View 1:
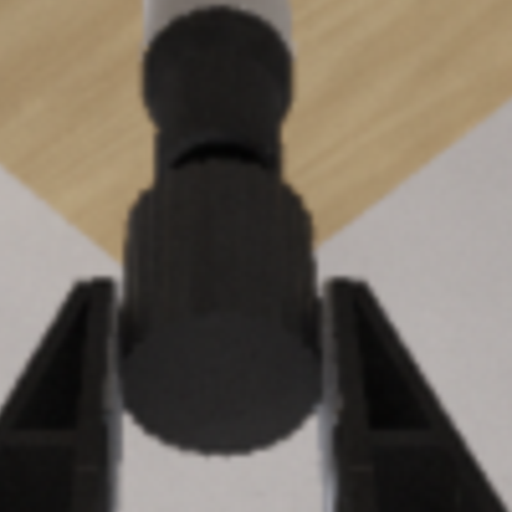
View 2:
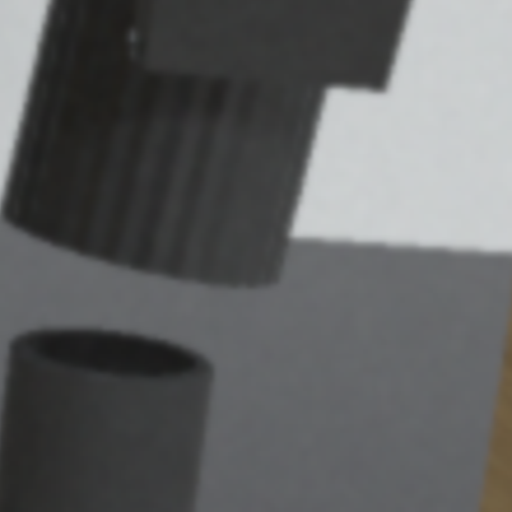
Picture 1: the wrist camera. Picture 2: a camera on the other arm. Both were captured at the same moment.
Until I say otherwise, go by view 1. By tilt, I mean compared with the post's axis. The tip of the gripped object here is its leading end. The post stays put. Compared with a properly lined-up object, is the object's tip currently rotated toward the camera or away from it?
The tip is rotated 7° toward the camera.

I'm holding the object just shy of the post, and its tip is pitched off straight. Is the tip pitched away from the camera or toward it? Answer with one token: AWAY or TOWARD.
TOWARD
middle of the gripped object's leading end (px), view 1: [219, 233]
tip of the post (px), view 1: [219, 186]
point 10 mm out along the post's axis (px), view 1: [219, 237]
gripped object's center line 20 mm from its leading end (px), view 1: [220, 364]
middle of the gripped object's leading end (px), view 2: [139, 245]
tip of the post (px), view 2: [112, 353]
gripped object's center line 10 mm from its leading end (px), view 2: [172, 108]
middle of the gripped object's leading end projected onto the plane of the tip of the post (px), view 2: [124, 354]
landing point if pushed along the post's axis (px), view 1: [218, 193]

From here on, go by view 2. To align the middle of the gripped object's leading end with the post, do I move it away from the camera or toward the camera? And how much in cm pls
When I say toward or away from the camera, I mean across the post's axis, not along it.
0.0 cm

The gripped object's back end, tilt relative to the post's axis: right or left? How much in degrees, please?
right, 6°

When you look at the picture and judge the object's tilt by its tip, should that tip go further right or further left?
The tip should go further right.
